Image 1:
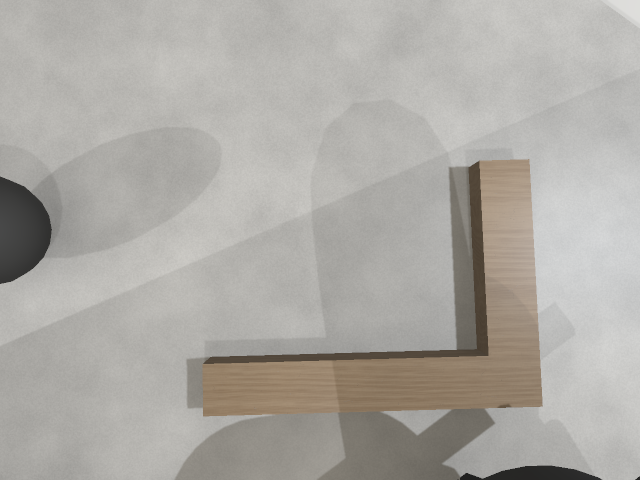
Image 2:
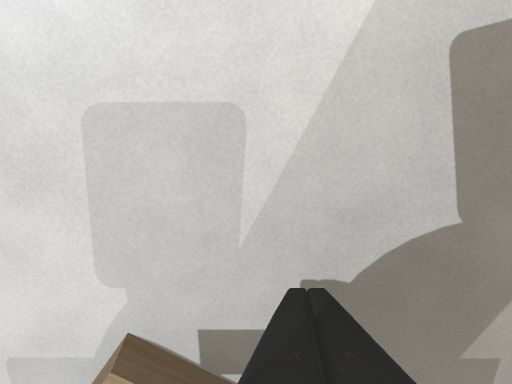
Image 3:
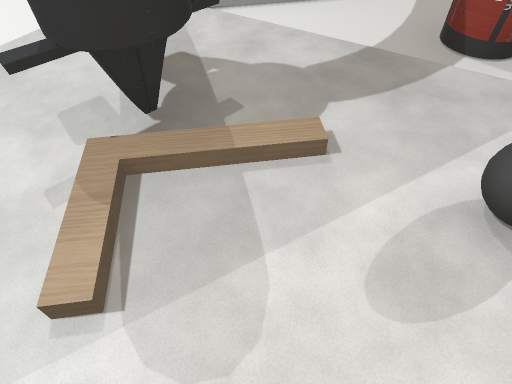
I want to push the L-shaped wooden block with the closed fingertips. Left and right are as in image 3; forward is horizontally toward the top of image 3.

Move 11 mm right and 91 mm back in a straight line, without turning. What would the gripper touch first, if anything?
The L-shaped wooden block
